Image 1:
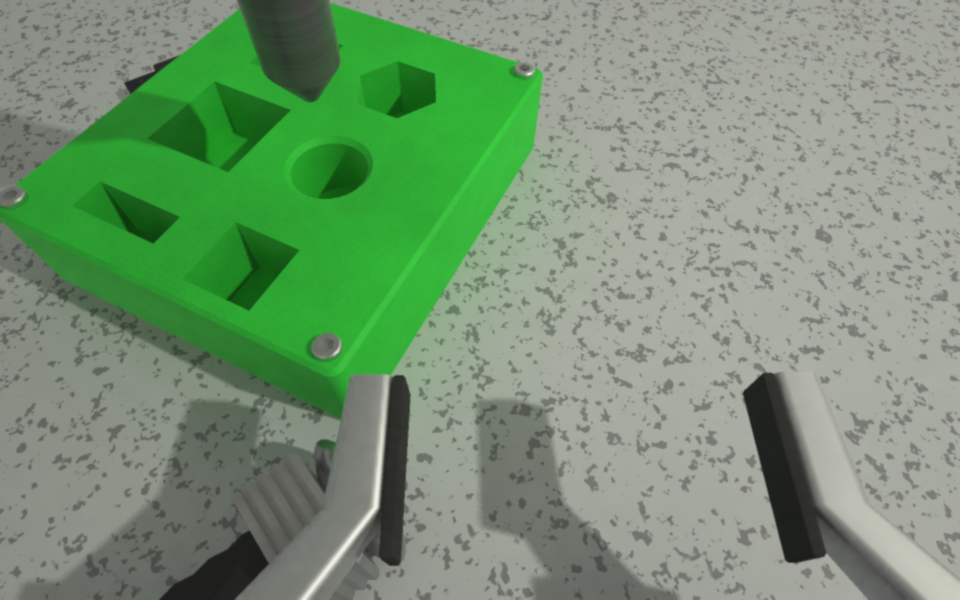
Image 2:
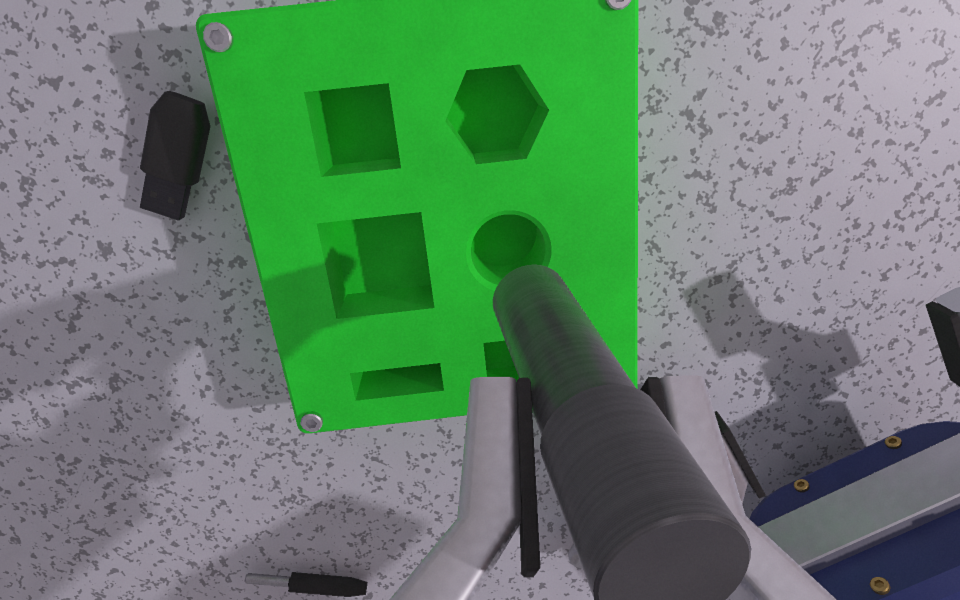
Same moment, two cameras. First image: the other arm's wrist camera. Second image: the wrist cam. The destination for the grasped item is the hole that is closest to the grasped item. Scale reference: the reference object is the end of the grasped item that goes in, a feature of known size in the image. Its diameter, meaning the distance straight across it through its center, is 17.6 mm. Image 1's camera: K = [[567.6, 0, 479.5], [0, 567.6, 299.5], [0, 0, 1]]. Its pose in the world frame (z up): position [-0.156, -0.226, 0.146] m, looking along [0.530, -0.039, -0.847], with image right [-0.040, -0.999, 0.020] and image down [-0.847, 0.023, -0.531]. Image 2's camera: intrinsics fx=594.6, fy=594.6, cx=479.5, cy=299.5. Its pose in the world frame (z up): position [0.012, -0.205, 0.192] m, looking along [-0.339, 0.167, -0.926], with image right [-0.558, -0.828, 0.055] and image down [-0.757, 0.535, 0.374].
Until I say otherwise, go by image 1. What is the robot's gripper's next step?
Tilt the grasped item's tail end 8° away from the viewer, pivoting on its tip. Then push it straight in.
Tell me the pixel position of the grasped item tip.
x=310, y=94
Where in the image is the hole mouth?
x=328, y=166
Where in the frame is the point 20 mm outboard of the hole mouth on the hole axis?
x=312, y=107
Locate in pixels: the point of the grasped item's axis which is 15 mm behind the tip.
x=296, y=43
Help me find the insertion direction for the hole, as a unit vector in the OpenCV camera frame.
[-0.02, 0.53, 0.85]
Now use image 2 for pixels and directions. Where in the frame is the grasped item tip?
x=520, y=280
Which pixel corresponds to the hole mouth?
x=508, y=252
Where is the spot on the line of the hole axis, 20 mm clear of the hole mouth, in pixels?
x=516, y=276
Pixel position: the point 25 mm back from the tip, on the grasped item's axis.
x=546, y=330
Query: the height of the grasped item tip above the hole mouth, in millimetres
23.7
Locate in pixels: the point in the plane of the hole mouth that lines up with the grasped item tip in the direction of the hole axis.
x=510, y=251
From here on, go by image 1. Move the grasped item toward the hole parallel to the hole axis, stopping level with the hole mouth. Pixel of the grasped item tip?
x=330, y=166
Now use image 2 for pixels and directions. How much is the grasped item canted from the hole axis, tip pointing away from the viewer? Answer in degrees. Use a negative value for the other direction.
-6
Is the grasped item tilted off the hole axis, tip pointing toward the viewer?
yes
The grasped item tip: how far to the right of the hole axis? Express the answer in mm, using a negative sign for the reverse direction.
+0.5
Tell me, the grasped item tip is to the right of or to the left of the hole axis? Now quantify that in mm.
0.5 mm right
